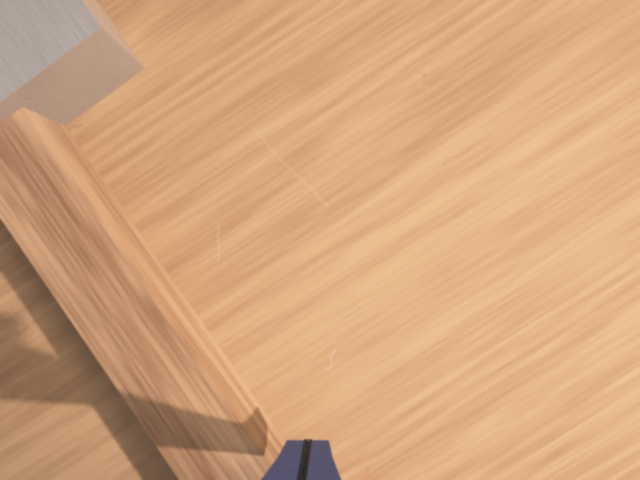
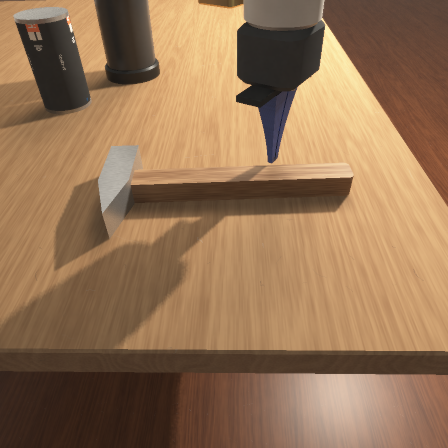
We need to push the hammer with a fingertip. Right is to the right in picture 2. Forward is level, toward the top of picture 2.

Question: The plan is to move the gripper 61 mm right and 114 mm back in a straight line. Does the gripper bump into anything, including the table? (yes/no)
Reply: yes
